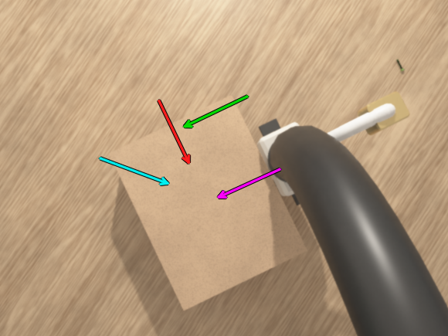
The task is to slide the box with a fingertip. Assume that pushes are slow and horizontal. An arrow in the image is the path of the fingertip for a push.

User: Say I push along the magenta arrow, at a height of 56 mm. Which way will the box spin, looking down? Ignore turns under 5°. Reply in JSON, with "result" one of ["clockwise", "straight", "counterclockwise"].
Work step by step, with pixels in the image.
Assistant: The push goes from (279, 169) to (219, 196).
In the image, it goes mostly left.
The center of mass is at (208, 201).
The push's line passes through the center of mass.
Pushing left, through the center of mass, slides it with almost no turn.
Answer: {"result": "straight"}
